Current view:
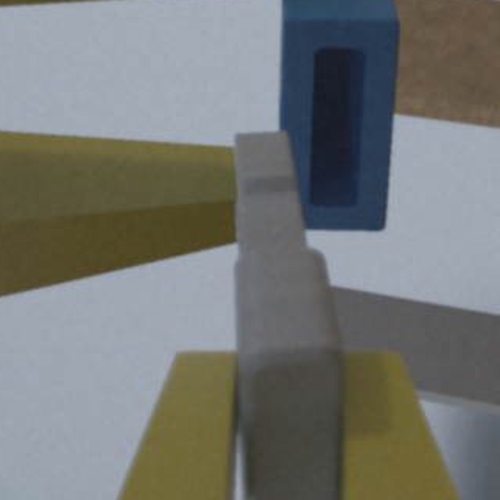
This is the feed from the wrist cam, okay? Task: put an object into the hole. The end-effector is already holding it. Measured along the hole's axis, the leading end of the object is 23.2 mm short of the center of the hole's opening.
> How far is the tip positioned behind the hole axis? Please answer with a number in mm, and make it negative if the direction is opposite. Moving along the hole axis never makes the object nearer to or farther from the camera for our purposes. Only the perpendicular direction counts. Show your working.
Tip at [262, 211], hole at [336, 130]
Gap along the axis ≈ 23.2 mm
Pushed straight in, it lands at [264, 125]
Its miss has a component of 6.5 px toward the viewer
Scale that way ≈ 5.21 px/mm
Offset = 6.5 / 5.21 = 1.2 mm
=> -1.2

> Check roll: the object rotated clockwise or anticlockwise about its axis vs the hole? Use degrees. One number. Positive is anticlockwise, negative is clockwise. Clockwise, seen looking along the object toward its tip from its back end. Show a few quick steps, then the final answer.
Across its tip, its midline runs from [235, 213] to [287, 210]
Matched to the hole, that would run from [235, 212] to [287, 210]
So it's rolled about 1° anticlockwise
=> 1

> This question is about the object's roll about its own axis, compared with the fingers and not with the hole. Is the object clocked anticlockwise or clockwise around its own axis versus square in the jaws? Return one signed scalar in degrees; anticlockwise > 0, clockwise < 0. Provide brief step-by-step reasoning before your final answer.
Across its tip, its midline runs from [235, 213] to [287, 210]
Square in the fingers, that would run from [235, 213] to [287, 210]
So it's rolled about 0°
=> 0

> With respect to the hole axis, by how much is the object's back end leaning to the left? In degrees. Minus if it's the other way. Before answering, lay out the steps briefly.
Tip at [262, 211]
30 mm back along its center line: [281, 367]
If it were straight, that would be at [256, 367]
The difference has a component of 24.4 px to the right
At about 8.48 px/mm, that's 24.4 / 8.48 = 2.9 mm
Its back end leans asin(2.9 / 30) = 6° that way, so its tip points to the left
=> -6
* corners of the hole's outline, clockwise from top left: [314, 47], [366, 48], [357, 207], [308, 206]
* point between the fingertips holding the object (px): [287, 380]
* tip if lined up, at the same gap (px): [343, 217]
